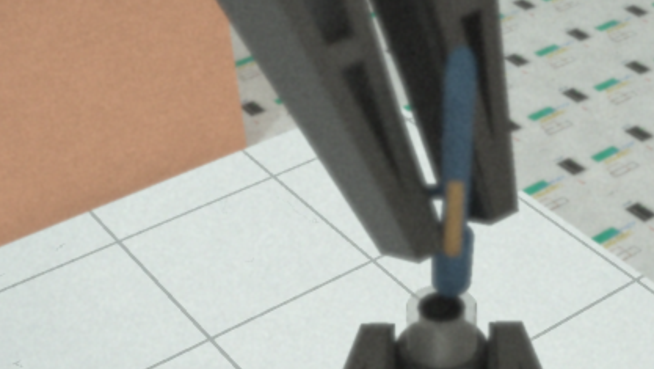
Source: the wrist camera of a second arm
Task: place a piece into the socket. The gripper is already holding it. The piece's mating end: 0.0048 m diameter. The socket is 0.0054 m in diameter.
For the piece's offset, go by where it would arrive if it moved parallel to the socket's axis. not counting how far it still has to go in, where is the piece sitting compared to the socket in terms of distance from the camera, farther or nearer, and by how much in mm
farther, 3.9 mm
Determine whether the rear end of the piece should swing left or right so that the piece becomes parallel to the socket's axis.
left
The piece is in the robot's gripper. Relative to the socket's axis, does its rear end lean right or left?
right
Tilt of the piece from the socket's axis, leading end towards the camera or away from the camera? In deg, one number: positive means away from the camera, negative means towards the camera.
+10
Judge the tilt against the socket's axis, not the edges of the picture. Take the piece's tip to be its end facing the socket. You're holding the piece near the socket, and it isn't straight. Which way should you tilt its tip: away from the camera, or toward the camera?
toward
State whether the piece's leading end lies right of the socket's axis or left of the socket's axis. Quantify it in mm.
right, 1.2 mm
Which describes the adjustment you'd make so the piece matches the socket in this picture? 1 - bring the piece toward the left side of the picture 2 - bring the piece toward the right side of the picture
1
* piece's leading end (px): (451, 281)
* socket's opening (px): (441, 307)
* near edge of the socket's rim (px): (441, 322)
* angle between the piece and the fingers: 35 deg
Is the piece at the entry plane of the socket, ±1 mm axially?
yes
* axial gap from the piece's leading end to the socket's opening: 0.5 mm
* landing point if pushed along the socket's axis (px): (451, 285)
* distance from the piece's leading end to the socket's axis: 4.1 mm
